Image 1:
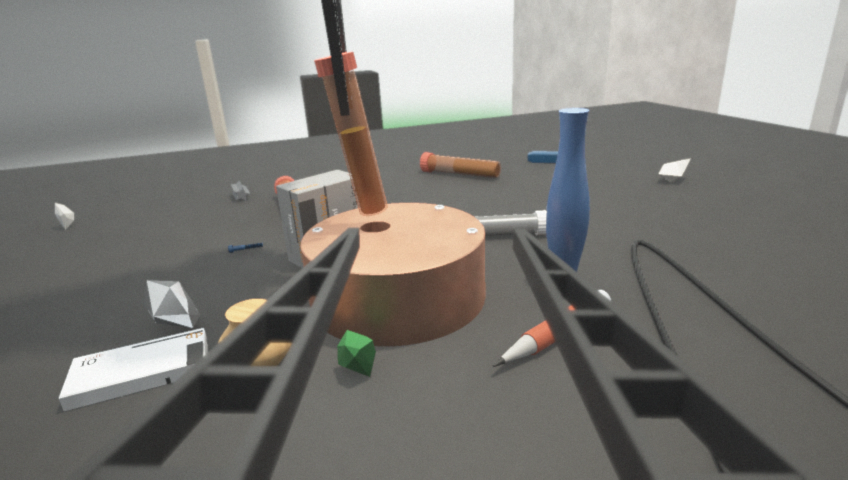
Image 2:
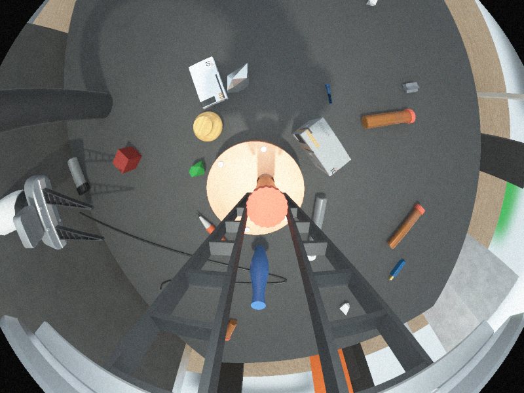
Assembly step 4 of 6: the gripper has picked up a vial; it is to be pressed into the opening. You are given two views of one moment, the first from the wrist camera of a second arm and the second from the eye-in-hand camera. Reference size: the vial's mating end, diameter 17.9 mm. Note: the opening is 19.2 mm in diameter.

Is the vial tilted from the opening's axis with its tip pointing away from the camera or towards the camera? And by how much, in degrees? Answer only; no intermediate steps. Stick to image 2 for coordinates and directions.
Away, 9 deg
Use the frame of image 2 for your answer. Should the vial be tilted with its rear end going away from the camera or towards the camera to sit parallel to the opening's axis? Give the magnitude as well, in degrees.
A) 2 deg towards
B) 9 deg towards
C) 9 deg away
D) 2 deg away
C
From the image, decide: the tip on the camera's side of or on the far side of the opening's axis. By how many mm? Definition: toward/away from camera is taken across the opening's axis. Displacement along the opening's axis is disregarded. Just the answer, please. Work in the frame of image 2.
Far side, 0.1 mm
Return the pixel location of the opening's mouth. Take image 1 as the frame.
[375, 226]
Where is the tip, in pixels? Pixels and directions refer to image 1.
[374, 211]
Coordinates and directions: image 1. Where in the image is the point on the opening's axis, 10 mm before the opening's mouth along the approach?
[373, 211]
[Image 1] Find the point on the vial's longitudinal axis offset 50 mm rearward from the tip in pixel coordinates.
[353, 132]
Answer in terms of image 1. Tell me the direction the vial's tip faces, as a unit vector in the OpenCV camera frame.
[0.20, 0.90, 0.39]
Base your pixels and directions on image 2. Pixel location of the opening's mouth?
[265, 182]
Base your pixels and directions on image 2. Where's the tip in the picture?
[265, 185]
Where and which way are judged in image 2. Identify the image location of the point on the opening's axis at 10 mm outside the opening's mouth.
[265, 184]
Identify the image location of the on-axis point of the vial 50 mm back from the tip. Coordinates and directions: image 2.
[266, 193]
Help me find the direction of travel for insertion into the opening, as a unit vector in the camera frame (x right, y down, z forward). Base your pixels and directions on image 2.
[0.01, -0.34, 0.94]
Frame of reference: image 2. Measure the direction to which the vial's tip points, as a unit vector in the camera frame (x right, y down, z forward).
[0.01, -0.19, 0.98]
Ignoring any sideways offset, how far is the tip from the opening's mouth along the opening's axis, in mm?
10.5 mm
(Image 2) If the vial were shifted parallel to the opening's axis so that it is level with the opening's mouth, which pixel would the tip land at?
[265, 182]
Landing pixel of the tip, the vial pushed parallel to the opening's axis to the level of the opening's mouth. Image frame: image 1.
[375, 226]
